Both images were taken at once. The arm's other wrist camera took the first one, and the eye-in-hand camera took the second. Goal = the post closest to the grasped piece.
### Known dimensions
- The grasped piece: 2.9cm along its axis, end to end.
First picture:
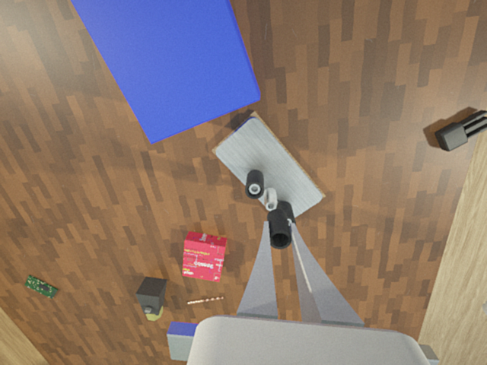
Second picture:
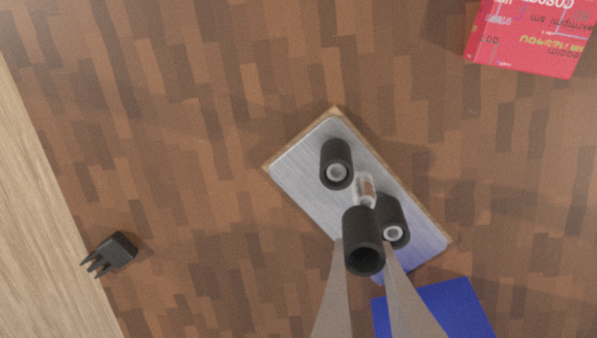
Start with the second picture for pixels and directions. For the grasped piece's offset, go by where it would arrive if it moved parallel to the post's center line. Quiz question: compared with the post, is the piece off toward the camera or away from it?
Toward it

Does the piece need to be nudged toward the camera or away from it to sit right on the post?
Away from it

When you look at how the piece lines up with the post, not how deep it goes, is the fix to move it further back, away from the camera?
Yes

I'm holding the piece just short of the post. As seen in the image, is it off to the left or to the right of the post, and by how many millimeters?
To the left, 3.9 mm

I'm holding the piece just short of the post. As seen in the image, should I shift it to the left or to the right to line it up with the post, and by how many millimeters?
To the right, 3.9 mm

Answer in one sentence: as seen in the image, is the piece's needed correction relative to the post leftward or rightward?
Its needed correction is rightward.
